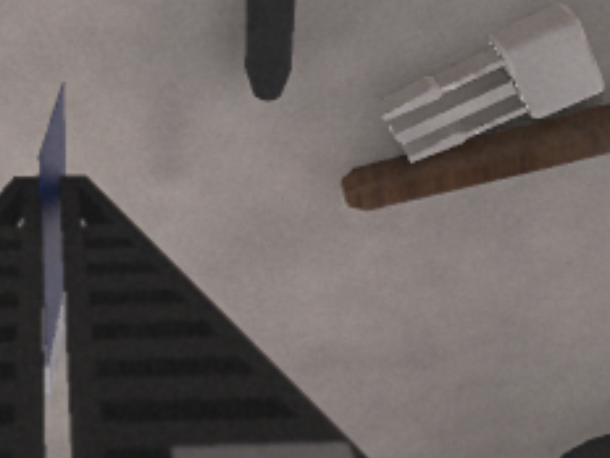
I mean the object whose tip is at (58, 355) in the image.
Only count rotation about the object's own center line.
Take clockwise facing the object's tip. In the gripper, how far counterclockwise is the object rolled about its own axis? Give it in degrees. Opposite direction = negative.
11
